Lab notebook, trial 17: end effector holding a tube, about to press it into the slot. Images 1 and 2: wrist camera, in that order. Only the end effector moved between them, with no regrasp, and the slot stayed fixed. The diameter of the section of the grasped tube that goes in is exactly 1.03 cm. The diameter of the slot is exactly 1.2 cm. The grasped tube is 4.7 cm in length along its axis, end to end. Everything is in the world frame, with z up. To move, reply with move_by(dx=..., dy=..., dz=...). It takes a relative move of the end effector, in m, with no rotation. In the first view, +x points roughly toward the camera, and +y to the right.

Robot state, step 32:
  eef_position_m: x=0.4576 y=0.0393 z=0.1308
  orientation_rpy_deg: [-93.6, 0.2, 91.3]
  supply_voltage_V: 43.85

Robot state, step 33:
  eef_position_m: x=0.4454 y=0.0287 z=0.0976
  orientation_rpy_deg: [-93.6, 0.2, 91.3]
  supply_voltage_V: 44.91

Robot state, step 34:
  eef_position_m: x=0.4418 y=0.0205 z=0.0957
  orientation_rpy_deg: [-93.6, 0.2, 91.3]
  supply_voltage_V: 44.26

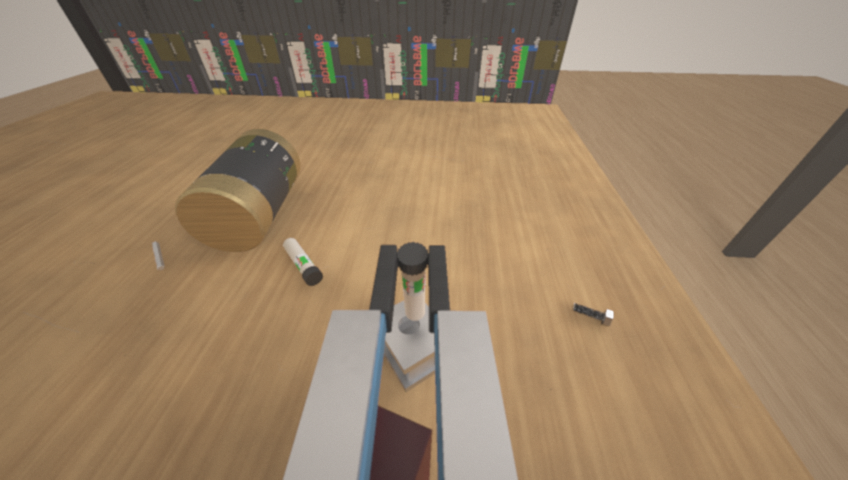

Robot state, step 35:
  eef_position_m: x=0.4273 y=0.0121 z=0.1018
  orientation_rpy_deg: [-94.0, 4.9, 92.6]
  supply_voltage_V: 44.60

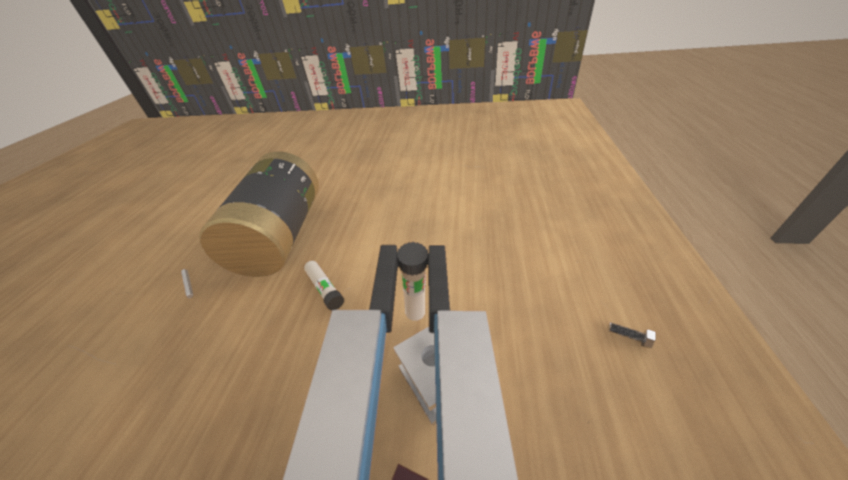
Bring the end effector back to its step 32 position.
move_by(dx=0.0303, dy=0.0272, dz=0.0290)

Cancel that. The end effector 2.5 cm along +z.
move_by(dx=0.0000, dy=0.0000, dz=0.0250)
